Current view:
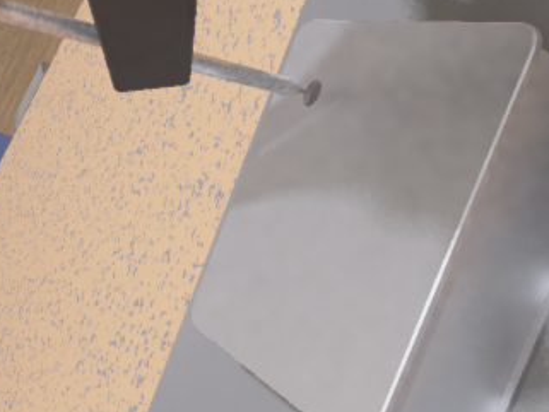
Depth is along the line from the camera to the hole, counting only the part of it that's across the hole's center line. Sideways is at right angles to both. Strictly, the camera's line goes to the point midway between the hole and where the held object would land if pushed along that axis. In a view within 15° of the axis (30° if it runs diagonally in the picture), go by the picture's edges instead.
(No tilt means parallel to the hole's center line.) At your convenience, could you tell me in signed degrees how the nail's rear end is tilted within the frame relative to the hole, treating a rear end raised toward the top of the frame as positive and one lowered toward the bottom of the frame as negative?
-7°
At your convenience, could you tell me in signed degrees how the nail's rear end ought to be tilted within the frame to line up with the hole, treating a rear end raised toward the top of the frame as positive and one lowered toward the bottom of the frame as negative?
+7°
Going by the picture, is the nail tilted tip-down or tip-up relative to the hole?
tip-up
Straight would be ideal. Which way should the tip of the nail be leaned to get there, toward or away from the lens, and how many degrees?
Toward the lens, 7°
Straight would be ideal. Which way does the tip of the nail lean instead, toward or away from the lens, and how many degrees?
Away from the lens, 7°
